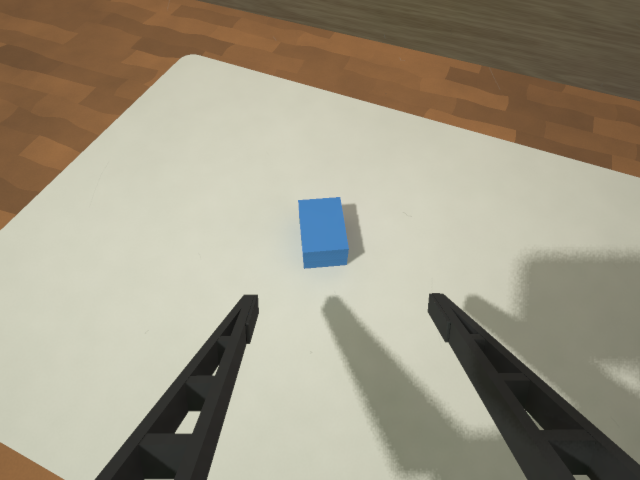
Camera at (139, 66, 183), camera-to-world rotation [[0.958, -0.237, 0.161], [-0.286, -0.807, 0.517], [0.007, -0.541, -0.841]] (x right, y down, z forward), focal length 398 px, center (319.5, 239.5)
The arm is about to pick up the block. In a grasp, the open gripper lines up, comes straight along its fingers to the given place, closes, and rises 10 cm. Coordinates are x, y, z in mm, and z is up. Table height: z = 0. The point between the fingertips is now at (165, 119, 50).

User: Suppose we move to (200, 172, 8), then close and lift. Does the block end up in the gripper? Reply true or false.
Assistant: false
